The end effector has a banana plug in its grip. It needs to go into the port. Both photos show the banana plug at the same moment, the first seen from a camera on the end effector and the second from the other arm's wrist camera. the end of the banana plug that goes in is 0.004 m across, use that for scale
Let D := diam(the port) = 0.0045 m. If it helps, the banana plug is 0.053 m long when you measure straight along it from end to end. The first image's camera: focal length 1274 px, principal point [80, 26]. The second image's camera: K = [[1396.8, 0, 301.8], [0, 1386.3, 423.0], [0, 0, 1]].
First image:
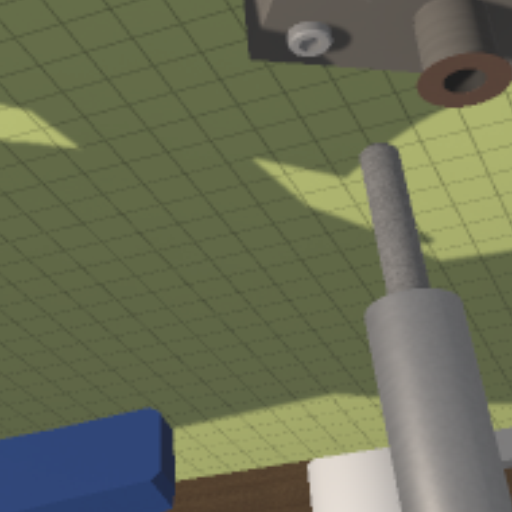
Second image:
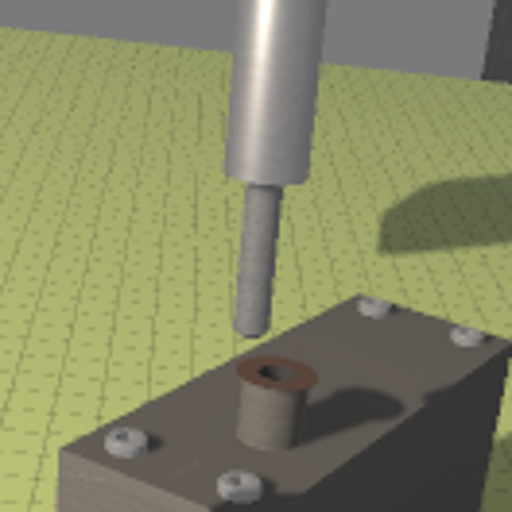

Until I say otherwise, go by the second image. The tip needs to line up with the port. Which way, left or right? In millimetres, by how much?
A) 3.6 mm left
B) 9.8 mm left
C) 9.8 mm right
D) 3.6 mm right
D

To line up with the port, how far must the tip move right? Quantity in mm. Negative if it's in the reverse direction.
3.6

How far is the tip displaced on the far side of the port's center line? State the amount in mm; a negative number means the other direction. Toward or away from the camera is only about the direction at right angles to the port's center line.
-9.7

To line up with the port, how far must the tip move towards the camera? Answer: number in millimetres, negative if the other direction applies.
-9.7

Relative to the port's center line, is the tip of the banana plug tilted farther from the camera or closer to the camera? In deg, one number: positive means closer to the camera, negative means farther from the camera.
2.4

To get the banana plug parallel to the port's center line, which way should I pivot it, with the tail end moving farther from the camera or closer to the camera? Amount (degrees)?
Closer, 2.4 deg
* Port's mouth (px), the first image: [464, 80]
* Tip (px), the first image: [378, 149]
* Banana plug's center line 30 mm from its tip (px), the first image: [440, 437]
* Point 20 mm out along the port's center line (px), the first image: [503, 250]
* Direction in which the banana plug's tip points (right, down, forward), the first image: [-0.03, -0.77, 0.64]
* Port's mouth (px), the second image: [277, 373]
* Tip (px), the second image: [250, 334]
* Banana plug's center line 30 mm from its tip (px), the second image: [276, 59]
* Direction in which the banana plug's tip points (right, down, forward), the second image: [-0.10, 0.91, 0.39]
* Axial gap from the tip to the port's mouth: 8.5 mm
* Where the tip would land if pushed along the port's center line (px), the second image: [242, 403]
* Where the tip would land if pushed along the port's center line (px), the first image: [366, 81]
